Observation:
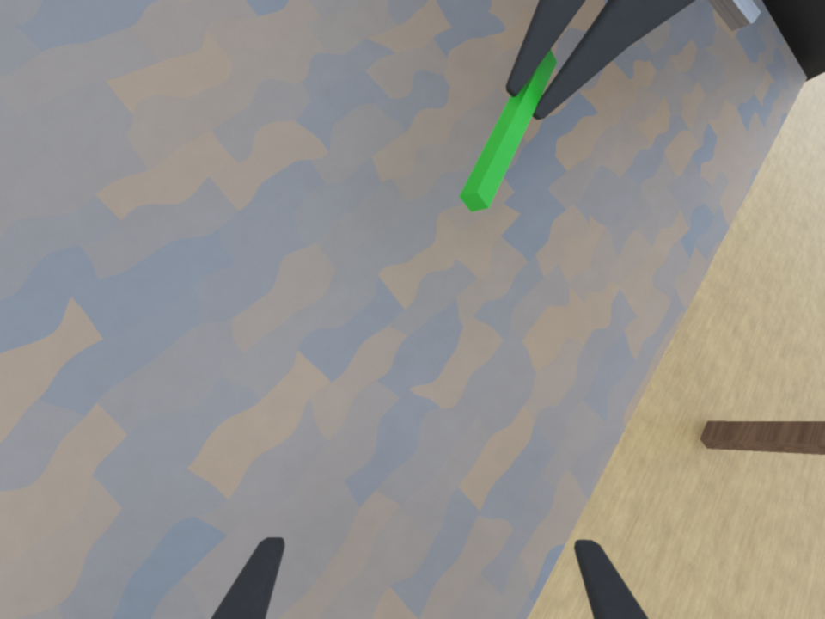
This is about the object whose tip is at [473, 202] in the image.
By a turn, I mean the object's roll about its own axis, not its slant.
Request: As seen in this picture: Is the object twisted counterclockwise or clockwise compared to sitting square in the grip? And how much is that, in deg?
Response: Clockwise, 17 deg
